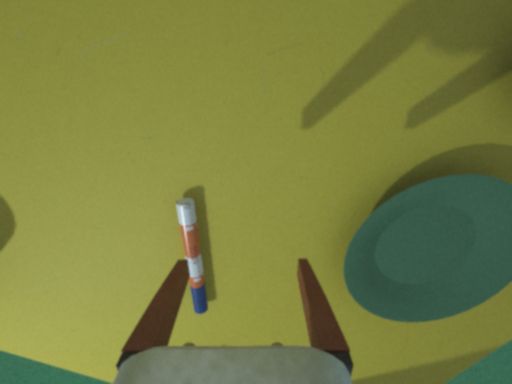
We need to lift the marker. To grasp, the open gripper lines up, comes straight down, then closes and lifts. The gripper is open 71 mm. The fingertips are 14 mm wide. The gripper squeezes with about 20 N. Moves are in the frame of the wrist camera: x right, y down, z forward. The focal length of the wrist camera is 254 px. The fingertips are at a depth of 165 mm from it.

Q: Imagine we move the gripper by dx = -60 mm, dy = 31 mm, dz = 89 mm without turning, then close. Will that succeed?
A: No.

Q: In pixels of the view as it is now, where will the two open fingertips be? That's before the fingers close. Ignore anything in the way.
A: (152, 271) and (222, 270)

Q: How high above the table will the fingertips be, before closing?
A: 22 mm
